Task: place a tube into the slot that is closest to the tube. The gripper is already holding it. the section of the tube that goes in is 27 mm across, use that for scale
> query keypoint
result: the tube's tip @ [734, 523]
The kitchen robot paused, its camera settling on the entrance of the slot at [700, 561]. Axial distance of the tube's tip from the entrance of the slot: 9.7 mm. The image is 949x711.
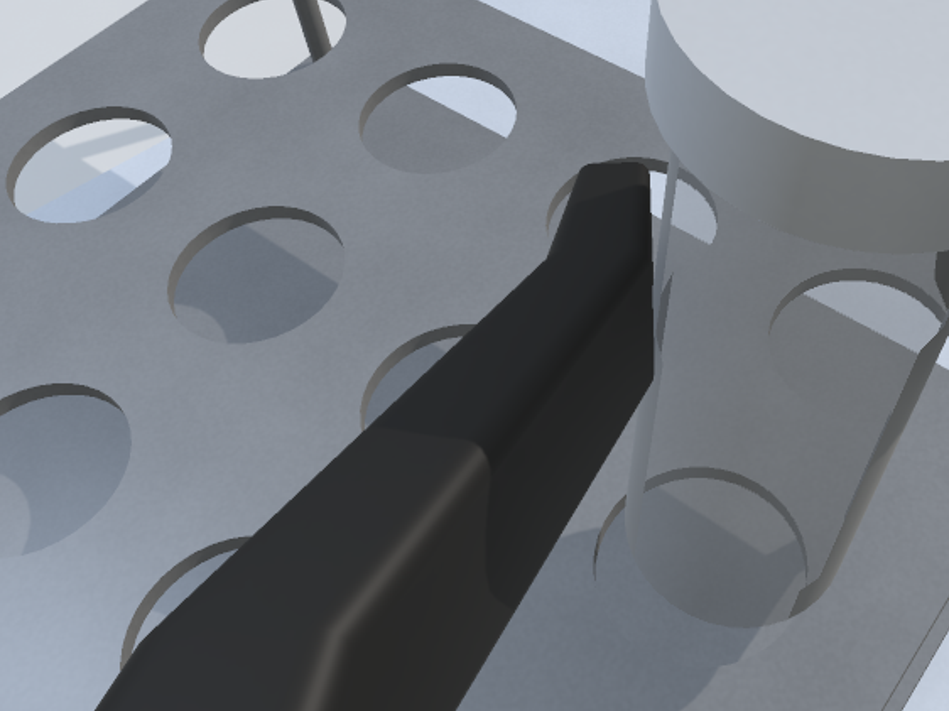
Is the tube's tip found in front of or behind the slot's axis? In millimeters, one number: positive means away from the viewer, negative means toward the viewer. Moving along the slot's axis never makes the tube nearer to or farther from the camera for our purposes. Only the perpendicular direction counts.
1

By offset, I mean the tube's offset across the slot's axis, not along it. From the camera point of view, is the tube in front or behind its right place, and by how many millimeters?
Behind, 1 mm

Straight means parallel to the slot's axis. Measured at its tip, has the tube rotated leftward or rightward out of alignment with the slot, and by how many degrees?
Leftward, 6°

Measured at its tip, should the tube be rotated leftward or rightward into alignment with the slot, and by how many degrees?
Rightward, 6°

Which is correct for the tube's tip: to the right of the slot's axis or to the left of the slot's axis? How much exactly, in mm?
Right, 4 mm

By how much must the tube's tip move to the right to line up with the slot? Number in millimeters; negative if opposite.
-4

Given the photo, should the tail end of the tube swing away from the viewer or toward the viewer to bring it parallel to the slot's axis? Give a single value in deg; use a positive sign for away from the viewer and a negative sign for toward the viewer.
0
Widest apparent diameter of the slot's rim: 214 px
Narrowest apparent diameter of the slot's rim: 199 px
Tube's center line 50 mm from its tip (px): [806, 271]
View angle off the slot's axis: 25°
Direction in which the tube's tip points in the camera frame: [-0.07, 0.63, 0.78]
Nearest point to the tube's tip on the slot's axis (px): [700, 526]
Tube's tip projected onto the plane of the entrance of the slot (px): [732, 558]
